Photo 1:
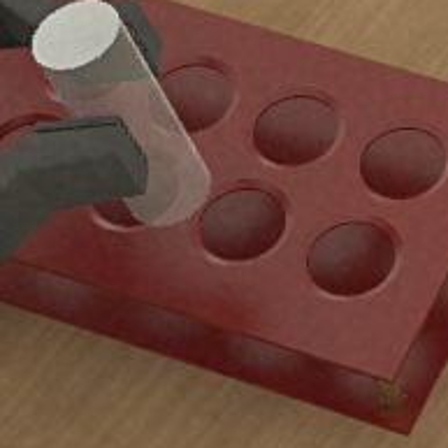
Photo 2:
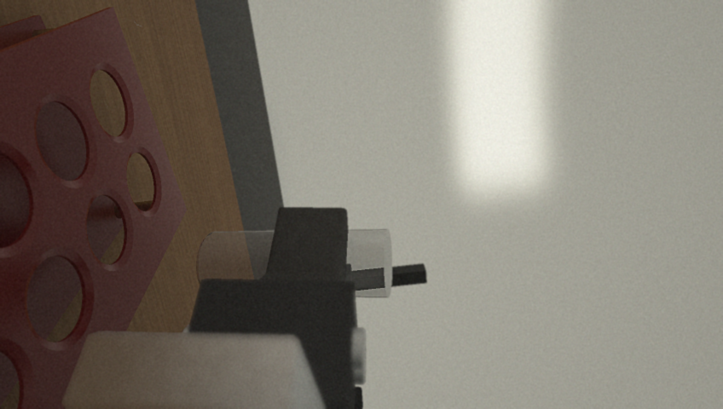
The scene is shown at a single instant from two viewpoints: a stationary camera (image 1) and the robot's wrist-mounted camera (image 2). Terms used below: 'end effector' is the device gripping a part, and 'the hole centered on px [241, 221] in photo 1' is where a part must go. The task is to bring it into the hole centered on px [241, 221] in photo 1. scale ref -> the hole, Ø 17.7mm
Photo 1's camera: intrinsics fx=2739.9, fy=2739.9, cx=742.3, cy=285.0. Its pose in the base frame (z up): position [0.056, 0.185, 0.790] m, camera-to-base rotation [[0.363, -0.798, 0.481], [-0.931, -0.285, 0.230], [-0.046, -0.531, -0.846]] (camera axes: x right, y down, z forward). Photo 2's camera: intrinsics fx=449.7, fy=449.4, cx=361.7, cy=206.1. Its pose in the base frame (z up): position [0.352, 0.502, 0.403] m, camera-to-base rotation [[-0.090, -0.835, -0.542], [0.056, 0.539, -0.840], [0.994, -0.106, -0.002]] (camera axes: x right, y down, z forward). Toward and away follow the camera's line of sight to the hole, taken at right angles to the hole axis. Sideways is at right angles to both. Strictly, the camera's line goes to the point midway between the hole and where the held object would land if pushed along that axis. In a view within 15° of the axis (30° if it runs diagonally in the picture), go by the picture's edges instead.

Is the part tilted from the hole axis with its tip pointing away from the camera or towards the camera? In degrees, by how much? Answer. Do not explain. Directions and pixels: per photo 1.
towards, 9°
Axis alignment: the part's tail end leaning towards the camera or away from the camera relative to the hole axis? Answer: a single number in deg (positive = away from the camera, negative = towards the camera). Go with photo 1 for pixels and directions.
+9
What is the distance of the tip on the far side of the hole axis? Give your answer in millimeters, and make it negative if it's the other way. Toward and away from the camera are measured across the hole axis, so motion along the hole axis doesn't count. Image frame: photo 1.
-5.3
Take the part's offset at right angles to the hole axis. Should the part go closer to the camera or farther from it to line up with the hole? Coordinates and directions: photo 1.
Farther
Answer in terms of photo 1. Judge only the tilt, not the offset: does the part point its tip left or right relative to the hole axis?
right
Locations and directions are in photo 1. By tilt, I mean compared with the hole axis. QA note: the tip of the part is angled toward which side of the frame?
Right
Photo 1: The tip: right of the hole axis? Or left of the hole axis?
left
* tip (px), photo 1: (172, 195)
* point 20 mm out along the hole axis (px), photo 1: (220, 164)
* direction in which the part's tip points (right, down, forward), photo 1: [0.21, 0.60, 0.77]
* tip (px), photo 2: (211, 263)
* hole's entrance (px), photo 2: (111, 229)
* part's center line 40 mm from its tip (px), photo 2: (364, 263)
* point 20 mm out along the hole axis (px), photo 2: (190, 220)
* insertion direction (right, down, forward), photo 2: [-0.99, 0.11, 0.00]
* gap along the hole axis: 23.1 mm
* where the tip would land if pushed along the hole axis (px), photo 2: (122, 272)
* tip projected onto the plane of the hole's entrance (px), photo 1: (198, 260)
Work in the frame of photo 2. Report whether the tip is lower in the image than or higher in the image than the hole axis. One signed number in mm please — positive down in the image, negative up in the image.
+11.3
